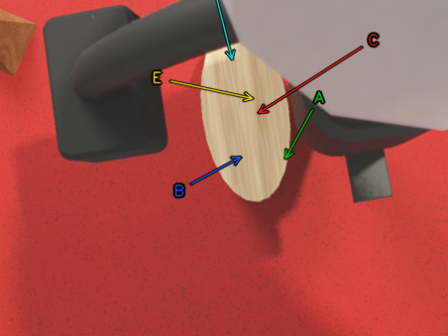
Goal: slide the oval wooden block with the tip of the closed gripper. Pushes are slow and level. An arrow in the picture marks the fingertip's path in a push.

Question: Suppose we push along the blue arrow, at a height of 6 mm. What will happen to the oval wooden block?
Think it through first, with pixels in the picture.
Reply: The push goes from (191, 184) to (240, 157).
In the picture, it goes mostly right.
The center of mass is at (246, 117).
The push's line passes below the center of mass.
Pushing right, below the center of mass, turns it counterclockwise.
Answer: It slides, and turns counterclockwise by about 15° (seen from above).
